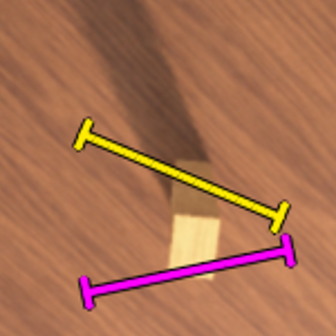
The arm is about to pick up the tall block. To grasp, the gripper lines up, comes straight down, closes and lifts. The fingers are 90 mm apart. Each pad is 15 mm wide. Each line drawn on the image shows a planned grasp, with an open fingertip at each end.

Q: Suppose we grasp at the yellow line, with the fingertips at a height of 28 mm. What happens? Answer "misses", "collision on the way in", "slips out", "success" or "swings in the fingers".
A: success
